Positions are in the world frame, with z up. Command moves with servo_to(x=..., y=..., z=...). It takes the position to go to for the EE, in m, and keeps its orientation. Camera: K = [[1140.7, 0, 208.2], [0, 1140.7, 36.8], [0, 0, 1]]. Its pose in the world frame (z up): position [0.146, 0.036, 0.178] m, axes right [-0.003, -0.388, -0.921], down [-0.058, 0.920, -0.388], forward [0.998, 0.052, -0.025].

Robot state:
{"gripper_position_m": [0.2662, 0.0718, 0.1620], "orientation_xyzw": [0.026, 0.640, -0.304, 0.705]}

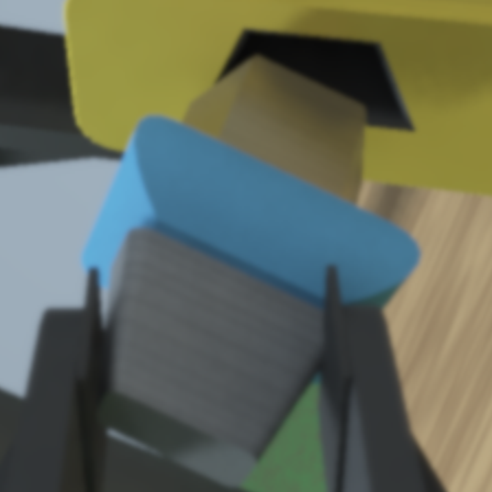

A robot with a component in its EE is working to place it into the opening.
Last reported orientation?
[0.026, 0.640, -0.304, 0.705]

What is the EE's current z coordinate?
0.1620 m

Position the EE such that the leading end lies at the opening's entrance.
servo_to(x=0.2668, y=0.0674, z=0.1617)
